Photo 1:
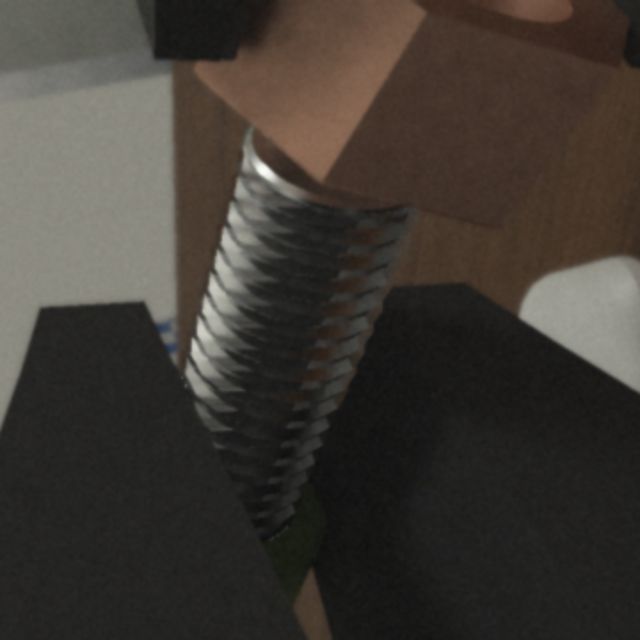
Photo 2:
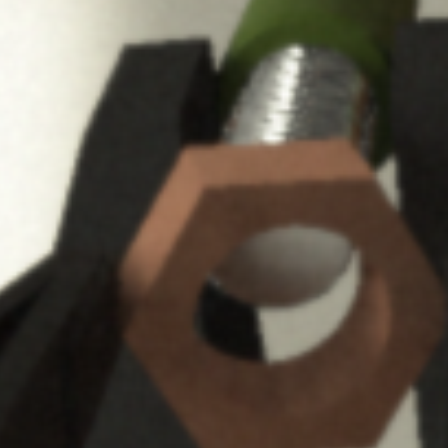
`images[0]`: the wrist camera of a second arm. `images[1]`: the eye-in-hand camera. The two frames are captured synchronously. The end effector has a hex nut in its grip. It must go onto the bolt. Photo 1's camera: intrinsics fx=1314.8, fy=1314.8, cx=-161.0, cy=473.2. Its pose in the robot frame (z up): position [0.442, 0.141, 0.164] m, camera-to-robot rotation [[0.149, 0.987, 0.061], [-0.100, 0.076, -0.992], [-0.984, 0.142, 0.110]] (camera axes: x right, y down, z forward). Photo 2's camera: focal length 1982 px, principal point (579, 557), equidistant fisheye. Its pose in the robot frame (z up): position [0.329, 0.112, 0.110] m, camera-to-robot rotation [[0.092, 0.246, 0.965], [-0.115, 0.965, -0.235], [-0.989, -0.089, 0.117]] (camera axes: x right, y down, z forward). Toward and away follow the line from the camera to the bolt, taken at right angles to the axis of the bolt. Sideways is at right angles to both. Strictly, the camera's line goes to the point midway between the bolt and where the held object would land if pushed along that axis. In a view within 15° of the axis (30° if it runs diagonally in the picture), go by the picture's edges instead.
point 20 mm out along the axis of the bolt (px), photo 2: (237, 375)
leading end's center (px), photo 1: (359, 121)
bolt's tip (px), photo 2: (273, 237)
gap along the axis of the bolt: 2.6 mm
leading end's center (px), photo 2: (267, 274)
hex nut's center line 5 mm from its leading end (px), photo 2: (281, 302)
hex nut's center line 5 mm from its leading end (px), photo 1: (415, 29)
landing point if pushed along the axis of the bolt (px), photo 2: (271, 258)
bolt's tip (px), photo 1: (339, 150)
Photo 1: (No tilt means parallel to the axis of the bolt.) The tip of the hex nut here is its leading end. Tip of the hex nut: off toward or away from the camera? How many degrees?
Toward, 9°
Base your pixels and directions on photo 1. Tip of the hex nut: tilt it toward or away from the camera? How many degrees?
Away, 9°
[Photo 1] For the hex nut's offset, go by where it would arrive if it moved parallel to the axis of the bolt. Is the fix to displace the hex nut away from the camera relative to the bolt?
Yes
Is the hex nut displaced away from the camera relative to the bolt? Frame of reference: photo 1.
No
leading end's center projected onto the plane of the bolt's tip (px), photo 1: (343, 165)
